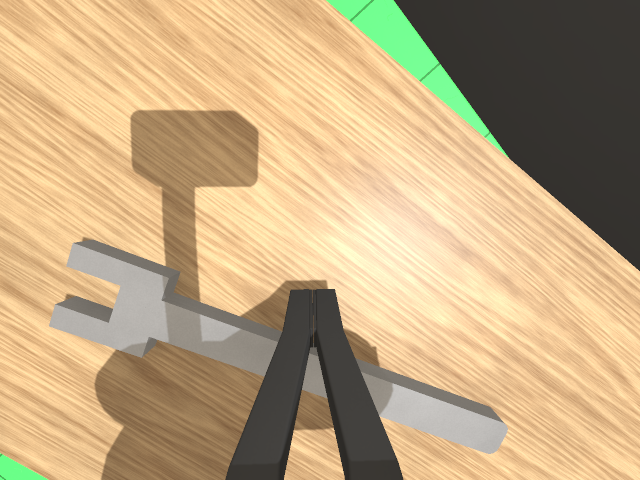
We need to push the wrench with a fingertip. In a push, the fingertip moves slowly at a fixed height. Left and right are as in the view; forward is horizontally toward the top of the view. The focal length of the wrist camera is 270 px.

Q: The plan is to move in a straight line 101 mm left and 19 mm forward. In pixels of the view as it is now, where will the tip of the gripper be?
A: (102, 263)

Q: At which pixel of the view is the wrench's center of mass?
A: (277, 354)

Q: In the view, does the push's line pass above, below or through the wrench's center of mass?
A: Above it

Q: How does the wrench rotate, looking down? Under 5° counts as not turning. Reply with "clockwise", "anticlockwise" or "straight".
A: anticlockwise

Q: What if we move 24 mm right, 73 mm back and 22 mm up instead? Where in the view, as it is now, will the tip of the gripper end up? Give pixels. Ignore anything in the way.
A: (365, 469)

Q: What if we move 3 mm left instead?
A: (306, 299)

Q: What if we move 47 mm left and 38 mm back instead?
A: (222, 371)
